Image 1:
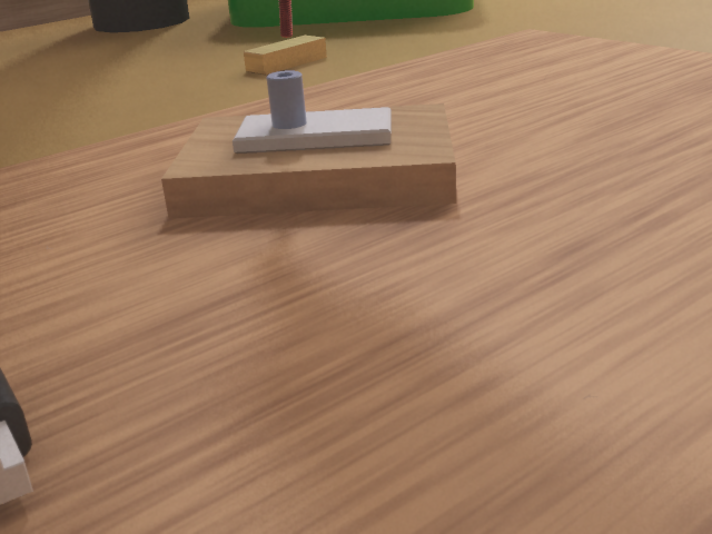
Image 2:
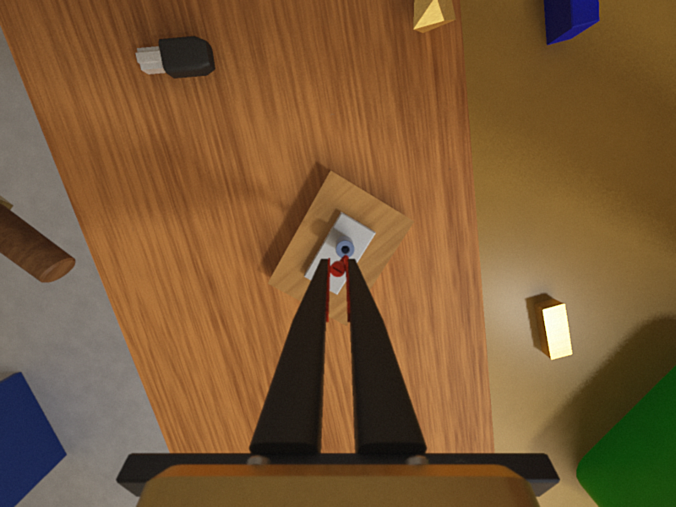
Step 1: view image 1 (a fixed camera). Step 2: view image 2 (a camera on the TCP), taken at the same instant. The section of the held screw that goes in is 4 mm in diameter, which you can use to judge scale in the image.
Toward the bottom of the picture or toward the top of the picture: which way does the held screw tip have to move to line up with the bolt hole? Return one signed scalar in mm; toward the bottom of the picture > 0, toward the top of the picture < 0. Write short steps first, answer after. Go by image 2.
Tip at (345, 258), bolt hole at (345, 249)
Gap along the axis ≈ 12.1 mm
Pushed straight in, it lands at (345, 253)
Its miss has a component of 3.8 px toward the bottom of the picture
Scale that way ≈ 1.61 px/mm
Offset = 3.8 / 1.61 = 2.4 mm
Final answer: -2.4

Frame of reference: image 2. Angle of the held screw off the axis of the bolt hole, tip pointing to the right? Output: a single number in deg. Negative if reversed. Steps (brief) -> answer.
Tip at (345, 258)
20 mm back along its center line: (339, 267)
If it were straight, that would be at (346, 267)
The difference has a component of 7.5 px to the left
At about 2.01 px/mm, that's 7.5 / 2.01 = 3.7 mm
Its rear end leans asin(3.7 / 20) = 11° that way, so its tip points to the right
Final answer: 11
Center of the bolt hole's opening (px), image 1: (284, 74)
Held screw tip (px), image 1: (286, 35)
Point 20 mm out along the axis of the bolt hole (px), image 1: (277, 11)
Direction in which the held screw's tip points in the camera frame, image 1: [-0.01, 0.81, 0.58]
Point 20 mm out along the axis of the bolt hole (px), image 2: (346, 257)
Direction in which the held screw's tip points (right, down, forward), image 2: [0.19, -0.21, 0.96]
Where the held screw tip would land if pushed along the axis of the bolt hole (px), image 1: (290, 73)

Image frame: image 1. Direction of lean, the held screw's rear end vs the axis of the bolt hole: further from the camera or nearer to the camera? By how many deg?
Nearer, 10 deg
